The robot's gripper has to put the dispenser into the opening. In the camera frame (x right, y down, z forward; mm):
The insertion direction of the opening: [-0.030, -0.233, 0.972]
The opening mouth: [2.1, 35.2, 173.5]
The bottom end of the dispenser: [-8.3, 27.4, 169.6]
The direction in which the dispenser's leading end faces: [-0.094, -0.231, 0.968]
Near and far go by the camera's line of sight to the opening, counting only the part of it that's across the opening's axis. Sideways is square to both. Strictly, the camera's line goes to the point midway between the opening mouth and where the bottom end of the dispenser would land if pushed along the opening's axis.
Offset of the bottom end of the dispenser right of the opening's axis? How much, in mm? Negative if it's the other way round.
-10.3

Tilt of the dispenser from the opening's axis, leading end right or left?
left

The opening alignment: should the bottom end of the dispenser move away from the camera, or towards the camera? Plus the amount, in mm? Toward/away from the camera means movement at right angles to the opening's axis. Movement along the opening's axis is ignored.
8.8 mm away
